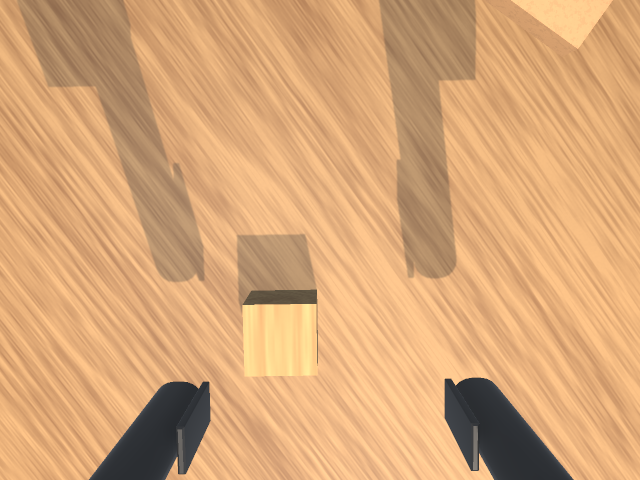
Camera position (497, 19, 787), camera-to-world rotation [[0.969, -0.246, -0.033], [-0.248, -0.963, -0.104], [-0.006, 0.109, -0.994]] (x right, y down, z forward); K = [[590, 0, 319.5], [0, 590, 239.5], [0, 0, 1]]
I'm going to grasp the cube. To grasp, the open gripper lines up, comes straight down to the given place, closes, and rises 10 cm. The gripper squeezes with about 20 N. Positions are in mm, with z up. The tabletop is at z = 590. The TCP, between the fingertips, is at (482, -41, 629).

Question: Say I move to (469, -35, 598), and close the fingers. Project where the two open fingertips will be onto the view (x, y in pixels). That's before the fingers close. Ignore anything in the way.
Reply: (184, 357) and (380, 354)

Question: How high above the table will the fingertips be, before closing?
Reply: 8 mm

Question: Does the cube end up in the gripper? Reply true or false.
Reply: true
